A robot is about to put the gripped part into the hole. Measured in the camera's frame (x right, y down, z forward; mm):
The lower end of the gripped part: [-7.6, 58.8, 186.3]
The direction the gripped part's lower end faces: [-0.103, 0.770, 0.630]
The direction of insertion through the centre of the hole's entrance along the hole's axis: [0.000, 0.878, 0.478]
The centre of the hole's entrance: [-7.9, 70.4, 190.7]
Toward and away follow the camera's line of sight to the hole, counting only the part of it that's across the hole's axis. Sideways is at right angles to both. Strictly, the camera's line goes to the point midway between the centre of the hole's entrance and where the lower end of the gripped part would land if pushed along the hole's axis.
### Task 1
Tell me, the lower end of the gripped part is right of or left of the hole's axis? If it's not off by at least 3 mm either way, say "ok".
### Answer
ok
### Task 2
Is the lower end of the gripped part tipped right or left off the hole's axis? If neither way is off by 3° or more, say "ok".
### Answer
Left
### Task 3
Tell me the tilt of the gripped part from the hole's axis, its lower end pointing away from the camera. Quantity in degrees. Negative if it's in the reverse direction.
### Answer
11
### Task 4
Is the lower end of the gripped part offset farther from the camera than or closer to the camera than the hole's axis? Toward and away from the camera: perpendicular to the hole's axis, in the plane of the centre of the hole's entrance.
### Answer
Farther
